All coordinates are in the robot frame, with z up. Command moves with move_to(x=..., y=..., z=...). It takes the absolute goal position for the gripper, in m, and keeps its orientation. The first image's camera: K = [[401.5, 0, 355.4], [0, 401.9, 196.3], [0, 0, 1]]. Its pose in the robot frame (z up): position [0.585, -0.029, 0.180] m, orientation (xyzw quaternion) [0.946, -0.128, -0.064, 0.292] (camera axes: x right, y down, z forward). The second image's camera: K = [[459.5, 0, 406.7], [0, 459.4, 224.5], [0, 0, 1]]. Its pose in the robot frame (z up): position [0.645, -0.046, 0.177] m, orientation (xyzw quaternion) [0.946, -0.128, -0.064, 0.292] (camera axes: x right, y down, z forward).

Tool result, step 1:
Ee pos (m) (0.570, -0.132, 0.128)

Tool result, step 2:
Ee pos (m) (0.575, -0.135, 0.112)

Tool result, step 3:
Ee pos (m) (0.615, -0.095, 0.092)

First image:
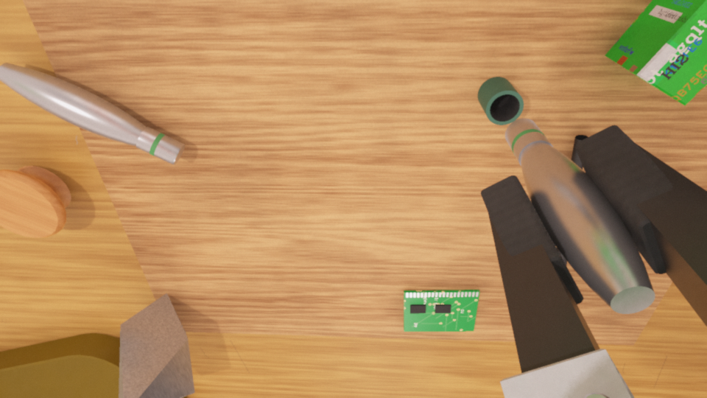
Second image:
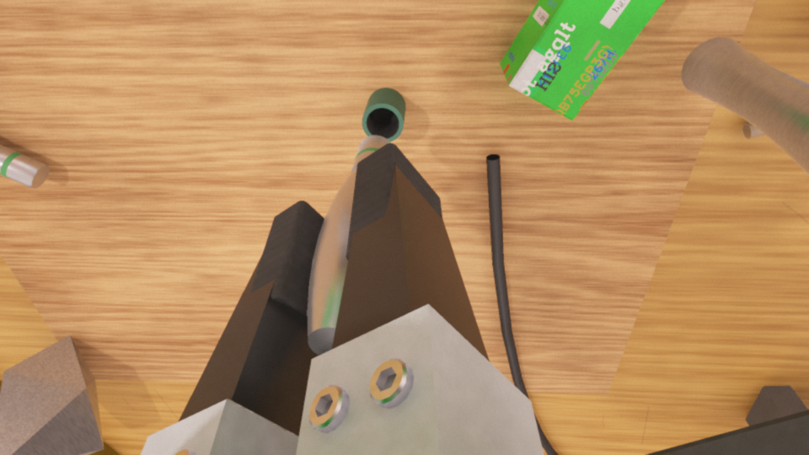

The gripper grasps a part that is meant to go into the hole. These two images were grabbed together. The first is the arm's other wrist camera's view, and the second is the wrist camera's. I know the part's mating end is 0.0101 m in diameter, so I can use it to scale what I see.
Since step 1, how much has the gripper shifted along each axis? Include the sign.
(0.045, 0.037, -0.036)
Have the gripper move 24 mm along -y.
move_to(x=0.615, y=-0.119, z=0.092)
